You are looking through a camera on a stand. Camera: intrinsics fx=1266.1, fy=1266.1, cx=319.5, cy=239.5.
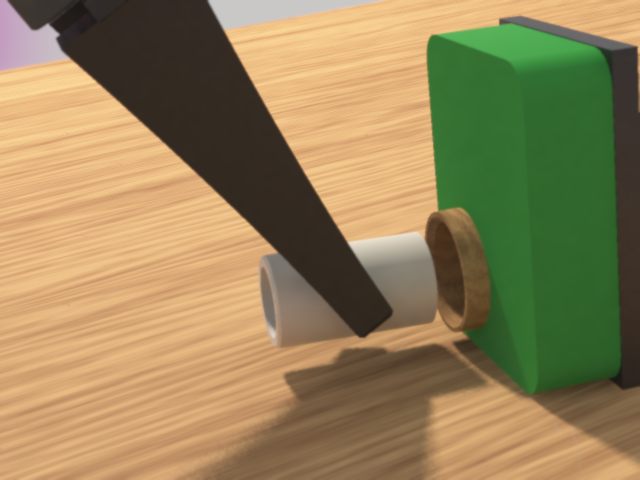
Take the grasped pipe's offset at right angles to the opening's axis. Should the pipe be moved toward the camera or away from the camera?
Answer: toward the camera
